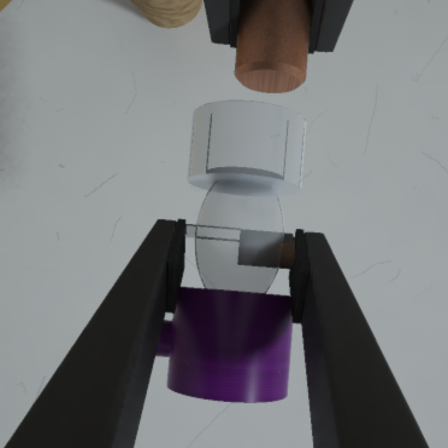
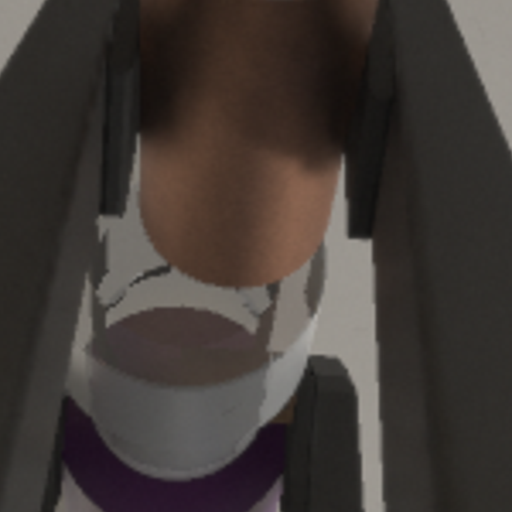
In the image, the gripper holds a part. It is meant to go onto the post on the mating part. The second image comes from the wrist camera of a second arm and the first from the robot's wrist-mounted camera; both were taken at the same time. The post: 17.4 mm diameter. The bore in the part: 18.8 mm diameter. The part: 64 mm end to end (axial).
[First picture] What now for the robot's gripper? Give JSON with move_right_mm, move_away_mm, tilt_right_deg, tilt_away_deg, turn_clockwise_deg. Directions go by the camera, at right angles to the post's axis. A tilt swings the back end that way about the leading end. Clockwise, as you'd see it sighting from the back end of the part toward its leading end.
{"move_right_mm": 4.1, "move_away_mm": 0.3, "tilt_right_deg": 0, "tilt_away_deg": 0, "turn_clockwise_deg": 0}
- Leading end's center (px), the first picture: (249, 119)
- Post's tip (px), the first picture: (269, 82)
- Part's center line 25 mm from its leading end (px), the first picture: (240, 223)
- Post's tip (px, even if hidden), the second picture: (234, 208)
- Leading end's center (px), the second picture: (186, 255)
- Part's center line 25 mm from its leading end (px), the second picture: (179, 360)
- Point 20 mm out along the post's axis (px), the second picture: (223, 304)
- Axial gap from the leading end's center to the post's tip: 9.6 mm
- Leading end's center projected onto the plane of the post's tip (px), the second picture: (189, 207)
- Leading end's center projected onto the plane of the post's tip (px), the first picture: (252, 80)
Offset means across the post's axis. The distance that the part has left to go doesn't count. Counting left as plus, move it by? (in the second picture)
-4.1 mm
